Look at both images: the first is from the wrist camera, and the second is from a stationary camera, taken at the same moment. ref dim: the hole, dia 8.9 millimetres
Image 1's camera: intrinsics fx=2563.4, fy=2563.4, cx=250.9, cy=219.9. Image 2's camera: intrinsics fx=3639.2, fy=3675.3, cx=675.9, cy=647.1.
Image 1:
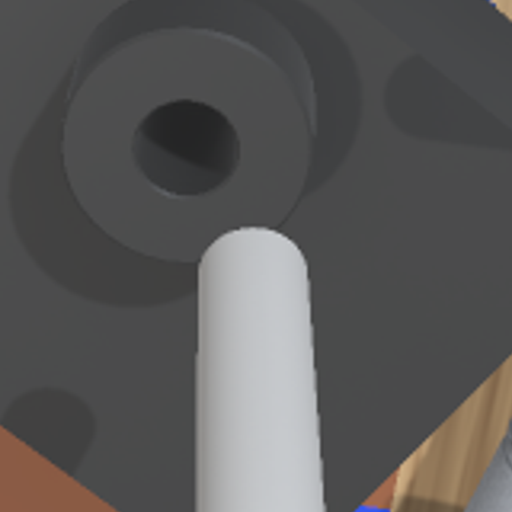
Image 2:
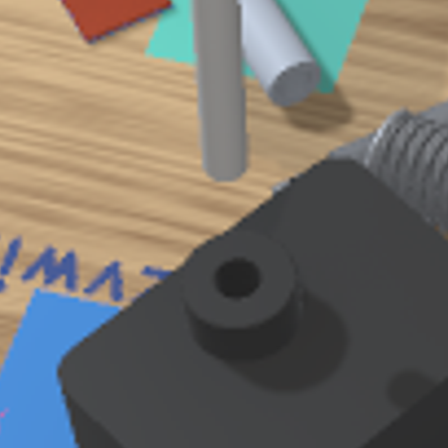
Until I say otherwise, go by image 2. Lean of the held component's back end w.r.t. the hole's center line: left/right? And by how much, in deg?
Right, 4 deg
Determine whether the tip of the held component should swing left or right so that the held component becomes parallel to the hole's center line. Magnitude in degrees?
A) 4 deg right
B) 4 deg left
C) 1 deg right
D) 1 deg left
A
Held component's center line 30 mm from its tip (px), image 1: (259, 493)
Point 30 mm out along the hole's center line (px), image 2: (220, 182)
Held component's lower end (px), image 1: (252, 276)
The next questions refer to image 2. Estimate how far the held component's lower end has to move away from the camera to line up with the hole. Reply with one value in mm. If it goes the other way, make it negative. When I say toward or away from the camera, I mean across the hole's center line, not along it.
-6.4
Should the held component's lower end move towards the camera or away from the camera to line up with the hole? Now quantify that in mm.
Towards, 6.4 mm
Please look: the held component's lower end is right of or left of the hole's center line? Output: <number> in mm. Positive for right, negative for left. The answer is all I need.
1.5
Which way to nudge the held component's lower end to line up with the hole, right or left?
Left
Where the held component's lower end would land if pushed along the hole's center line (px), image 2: (240, 249)
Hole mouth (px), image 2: (237, 278)
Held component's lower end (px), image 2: (225, 163)
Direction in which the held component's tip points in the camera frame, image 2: [-0.07, 0.52, 0.85]
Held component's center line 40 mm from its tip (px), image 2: (216, 17)
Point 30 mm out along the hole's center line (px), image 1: (166, 299)
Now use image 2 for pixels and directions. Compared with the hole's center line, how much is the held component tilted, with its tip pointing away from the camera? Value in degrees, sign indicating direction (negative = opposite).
-1
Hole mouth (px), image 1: (185, 150)
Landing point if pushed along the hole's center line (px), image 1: (260, 145)
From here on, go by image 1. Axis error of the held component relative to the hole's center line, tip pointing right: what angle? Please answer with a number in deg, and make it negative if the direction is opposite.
-3
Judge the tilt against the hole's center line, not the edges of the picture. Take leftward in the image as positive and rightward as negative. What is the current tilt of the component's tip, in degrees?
3°
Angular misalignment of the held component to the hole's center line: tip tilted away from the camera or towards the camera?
Towards
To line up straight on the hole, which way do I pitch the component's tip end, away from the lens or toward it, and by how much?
Away from the lens, 4°
